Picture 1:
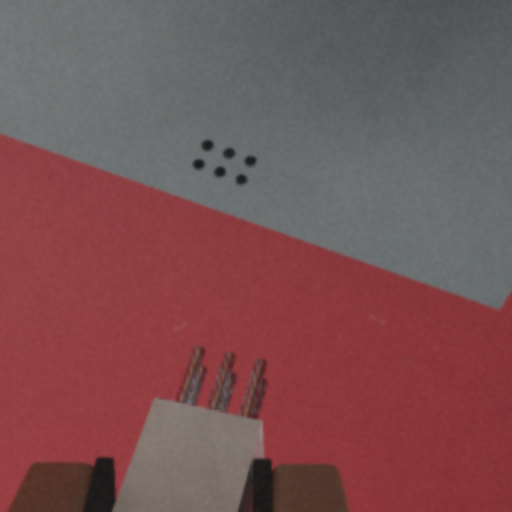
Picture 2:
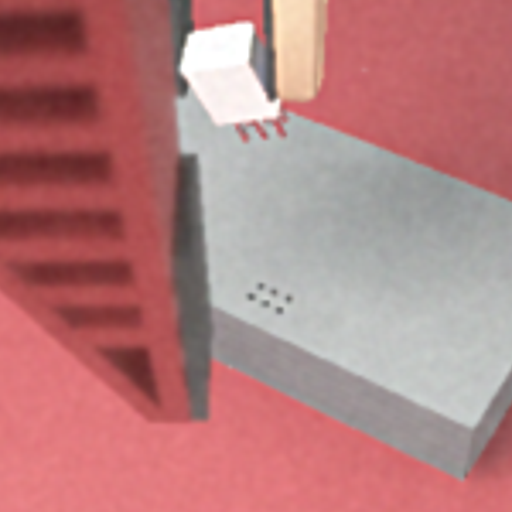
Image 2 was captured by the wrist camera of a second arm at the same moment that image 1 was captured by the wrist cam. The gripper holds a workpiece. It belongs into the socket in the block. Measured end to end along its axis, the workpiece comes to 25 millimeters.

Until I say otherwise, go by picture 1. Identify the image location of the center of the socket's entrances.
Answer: [224, 163]
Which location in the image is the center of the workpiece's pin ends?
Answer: [231, 365]
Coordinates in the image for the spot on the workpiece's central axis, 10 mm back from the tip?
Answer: [205, 445]
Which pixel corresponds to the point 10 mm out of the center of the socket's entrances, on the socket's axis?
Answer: [225, 199]
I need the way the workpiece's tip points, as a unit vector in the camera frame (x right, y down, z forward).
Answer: [0.28, -0.59, 0.76]
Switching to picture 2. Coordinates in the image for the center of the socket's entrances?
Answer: [270, 297]
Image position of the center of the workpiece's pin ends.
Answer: [265, 129]
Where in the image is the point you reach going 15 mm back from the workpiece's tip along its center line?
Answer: [236, 80]
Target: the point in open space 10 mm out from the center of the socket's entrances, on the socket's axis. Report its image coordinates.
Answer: [269, 264]
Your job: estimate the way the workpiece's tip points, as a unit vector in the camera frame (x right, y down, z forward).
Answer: [0.32, 0.46, 0.83]
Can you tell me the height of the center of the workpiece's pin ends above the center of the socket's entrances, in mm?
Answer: 46
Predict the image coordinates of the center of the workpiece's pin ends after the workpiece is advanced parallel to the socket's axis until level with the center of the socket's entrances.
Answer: [271, 293]
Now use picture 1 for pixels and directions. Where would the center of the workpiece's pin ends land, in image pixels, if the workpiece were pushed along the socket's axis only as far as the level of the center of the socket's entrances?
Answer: [225, 156]
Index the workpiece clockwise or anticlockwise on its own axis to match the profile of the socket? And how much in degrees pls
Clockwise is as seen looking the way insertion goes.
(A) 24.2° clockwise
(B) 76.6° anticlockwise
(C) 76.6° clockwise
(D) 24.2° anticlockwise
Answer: A
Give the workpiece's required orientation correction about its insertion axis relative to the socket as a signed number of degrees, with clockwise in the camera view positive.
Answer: 24.2°
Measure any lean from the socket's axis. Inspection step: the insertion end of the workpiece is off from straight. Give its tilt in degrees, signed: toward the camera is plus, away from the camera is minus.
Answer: 13.6°
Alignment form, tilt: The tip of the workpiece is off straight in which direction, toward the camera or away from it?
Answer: The tip is off straight by 13.6° toward the camera.
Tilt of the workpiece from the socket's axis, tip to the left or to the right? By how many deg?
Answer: 16.5° right
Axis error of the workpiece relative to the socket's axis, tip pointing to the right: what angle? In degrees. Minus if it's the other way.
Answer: +16.5
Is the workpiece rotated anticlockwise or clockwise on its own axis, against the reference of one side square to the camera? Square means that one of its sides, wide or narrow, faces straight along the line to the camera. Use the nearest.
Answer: Anticlockwise
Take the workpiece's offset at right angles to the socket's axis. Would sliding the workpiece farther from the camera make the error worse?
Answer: No
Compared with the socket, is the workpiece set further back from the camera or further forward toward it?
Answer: Further forward
